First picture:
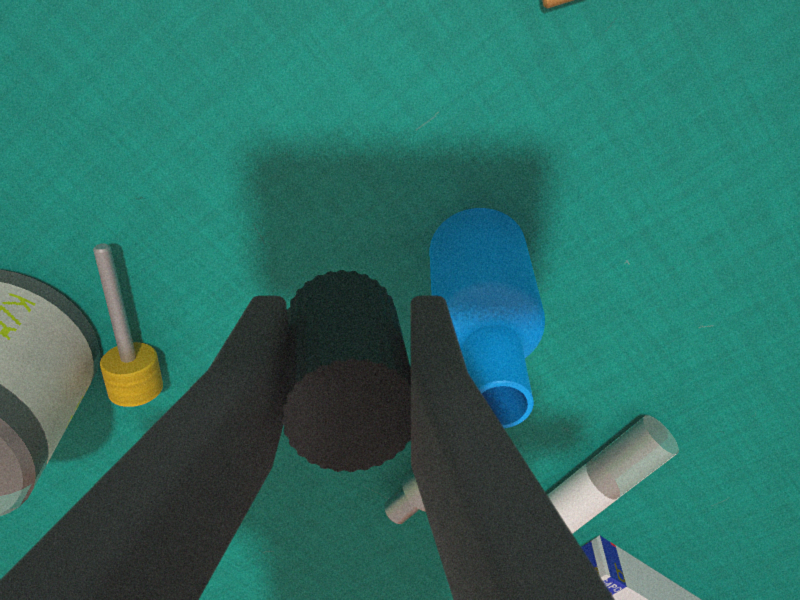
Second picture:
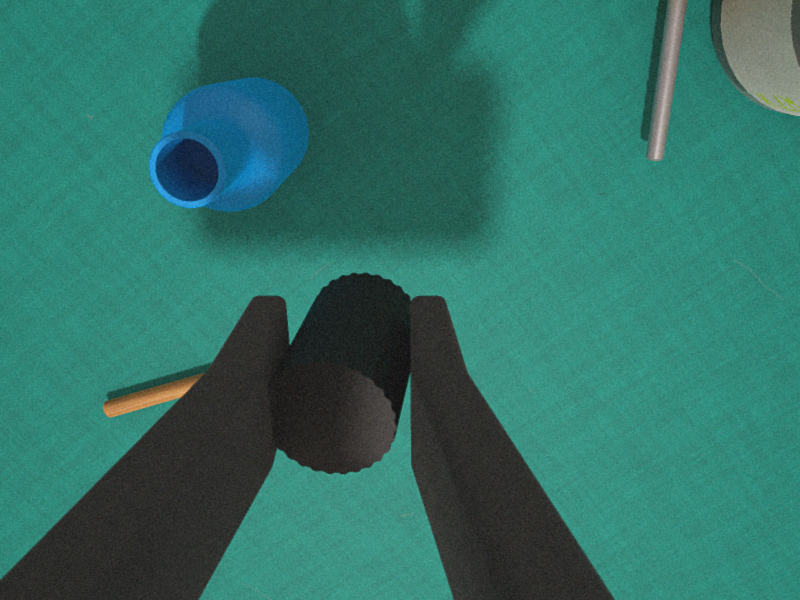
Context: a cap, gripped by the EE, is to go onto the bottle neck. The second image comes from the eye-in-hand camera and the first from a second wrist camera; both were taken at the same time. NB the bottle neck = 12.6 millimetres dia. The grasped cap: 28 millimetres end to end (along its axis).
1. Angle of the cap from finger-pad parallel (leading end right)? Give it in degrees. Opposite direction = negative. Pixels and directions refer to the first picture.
-7
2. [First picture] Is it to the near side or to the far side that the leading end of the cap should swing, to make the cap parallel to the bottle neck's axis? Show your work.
Leading end at [342, 320]
20 mm back along its center line: [348, 385]
If it were straight, that would be at [331, 401]
The difference has a component of 13.5 px to the near side
At about 5.2 px/mm, that's 13.5 / 5.2 = 2.6 mm
Its rear end leans asin(2.6 / 20) = 7° that way, so its leading end points to the far side
Answer: Near side
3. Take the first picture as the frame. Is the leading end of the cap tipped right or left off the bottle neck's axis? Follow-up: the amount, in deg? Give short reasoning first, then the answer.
Leading end at [342, 320]
20 mm back along its center line: [348, 385]
If it were straight, that would be at [331, 401]
The difference has a component of 18.4 px right
At about 6.88 px/mm, that's 18.4 / 6.88 = 2.7 mm
Its rear end leans asin(2.7 / 20) = 8° that way, so its leading end points left
Answer: Left, 8°
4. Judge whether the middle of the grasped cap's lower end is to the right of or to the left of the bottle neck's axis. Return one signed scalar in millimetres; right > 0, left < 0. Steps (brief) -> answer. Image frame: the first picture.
Leading end at [342, 320], bottle neck at [501, 406]
Gap along the axis ≈ 5.5 mm
Pushed straight on, it lands at [344, 301]
Its miss has a component of 152.9 px left
Scale that way ≈ 5.43 px/mm
Offset = 152.9 / 5.43 = 28.2 mm
Answer: -28.2
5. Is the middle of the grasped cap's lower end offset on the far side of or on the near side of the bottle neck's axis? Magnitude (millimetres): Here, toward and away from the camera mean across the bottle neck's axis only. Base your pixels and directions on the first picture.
Near side, 25.8 mm
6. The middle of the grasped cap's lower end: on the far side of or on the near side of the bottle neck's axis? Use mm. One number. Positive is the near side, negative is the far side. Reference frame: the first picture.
25.8
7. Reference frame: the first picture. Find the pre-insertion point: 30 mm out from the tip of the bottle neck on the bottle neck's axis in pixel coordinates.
[520, 535]
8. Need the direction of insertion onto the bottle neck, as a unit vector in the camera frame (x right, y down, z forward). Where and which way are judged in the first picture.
[0.00, -0.57, 0.82]
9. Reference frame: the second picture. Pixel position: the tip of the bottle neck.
[186, 170]
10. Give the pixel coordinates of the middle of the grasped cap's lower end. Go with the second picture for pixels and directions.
[365, 322]
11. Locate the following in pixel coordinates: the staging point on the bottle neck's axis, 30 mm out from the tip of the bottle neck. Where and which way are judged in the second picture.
[118, 208]
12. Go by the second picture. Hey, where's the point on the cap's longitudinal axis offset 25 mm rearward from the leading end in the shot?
[332, 408]
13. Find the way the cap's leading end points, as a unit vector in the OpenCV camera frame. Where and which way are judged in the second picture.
[0.13, -0.45, 0.88]
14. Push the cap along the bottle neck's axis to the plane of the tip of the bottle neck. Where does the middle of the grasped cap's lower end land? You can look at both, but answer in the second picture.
[367, 311]
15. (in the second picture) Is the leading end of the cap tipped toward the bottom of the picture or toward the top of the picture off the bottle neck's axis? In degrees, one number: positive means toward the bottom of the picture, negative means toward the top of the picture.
-8
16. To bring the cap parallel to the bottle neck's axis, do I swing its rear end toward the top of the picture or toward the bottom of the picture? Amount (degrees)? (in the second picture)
Up, 8°
